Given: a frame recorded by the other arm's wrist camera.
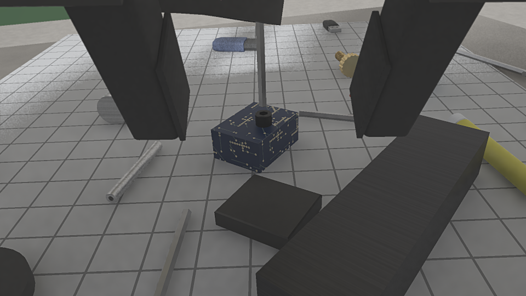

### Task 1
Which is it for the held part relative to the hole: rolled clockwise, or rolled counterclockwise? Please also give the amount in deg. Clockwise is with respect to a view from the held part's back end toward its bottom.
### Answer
Hard to tell from this view: probably between 12 degrees clockwise and 43 degrees counterclockwise. I'd look again from closer, or from another side.

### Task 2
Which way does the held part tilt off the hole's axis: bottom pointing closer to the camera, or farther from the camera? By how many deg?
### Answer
0 degrees

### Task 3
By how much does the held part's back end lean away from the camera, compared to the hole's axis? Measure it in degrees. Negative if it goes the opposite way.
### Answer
0

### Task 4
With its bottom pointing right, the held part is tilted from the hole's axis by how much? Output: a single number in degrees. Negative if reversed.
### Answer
-1

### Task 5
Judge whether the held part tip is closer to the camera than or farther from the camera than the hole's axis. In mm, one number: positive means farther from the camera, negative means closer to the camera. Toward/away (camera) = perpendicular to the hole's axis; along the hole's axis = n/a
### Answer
0.0

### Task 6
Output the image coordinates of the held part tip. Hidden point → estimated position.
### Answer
[262, 105]

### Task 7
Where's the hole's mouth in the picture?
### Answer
[263, 113]

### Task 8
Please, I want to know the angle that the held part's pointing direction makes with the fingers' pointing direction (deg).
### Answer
72 degrees

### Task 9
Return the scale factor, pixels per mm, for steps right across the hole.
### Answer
1.8

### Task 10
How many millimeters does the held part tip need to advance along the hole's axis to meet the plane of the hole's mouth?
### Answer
4.6 mm

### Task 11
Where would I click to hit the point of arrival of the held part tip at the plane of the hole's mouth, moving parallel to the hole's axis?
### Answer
[263, 113]
